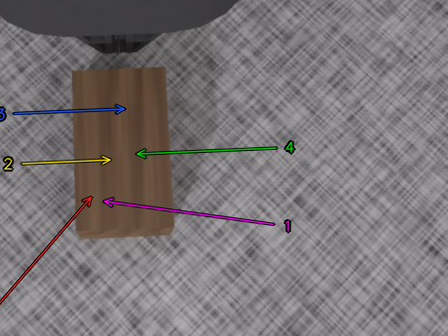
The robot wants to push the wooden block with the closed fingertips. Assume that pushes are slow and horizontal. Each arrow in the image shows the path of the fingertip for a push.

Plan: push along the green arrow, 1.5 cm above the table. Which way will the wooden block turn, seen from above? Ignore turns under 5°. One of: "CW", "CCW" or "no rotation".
no rotation
